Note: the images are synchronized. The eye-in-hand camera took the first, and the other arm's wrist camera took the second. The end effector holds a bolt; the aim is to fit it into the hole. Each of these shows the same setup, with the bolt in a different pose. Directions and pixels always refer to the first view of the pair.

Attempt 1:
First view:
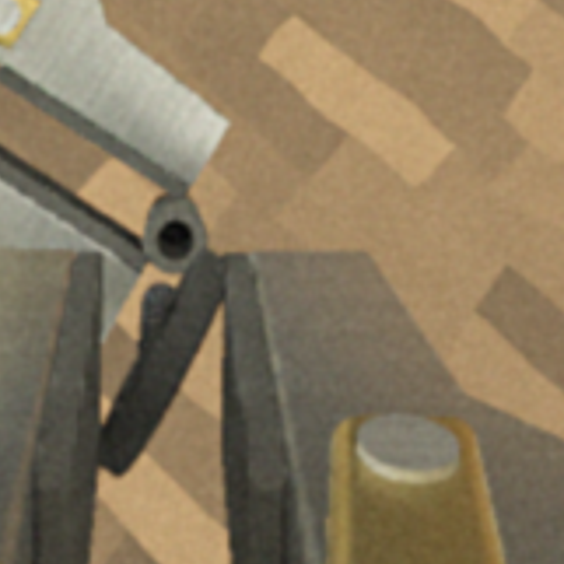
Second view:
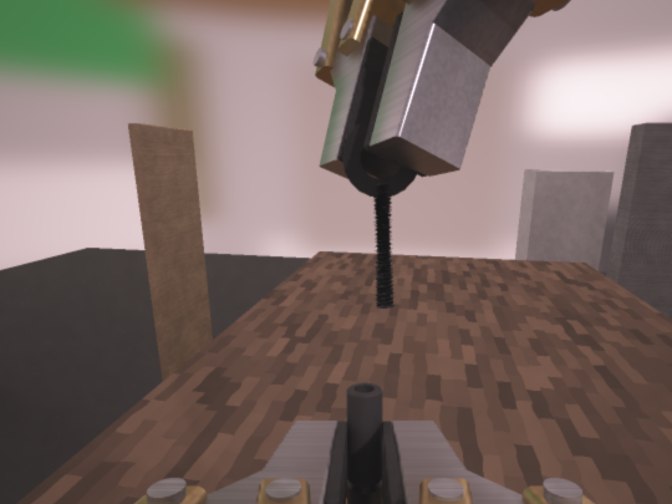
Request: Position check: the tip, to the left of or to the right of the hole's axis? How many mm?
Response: Left, 1.5 mm
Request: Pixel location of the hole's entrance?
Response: [175, 240]
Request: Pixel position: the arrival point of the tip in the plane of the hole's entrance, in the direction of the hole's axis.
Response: [161, 279]
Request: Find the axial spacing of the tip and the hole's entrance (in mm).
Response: 16.8 mm

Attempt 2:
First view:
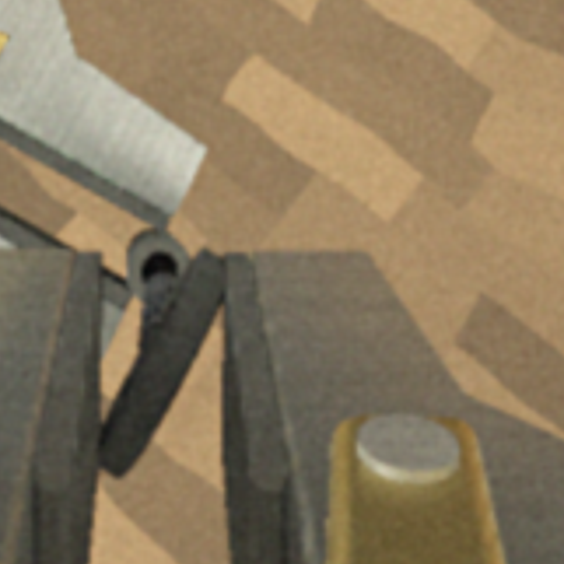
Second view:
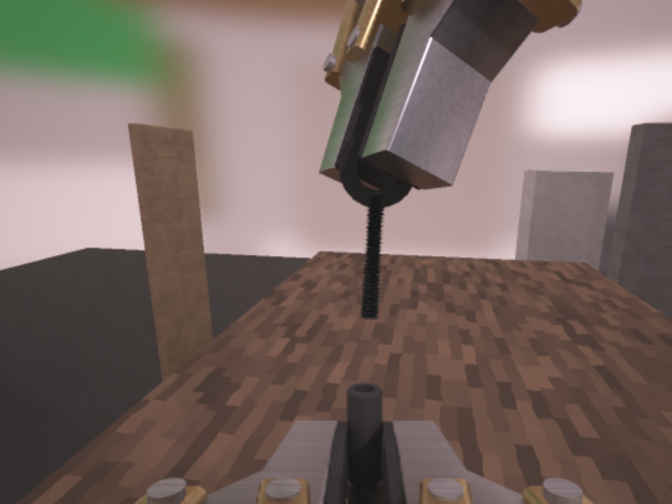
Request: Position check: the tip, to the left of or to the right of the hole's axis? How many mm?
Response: Left, 0.1 mm
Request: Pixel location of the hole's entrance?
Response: [159, 272]
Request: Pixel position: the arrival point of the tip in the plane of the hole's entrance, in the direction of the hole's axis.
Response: [158, 282]
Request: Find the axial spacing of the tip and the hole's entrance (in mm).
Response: 14.7 mm
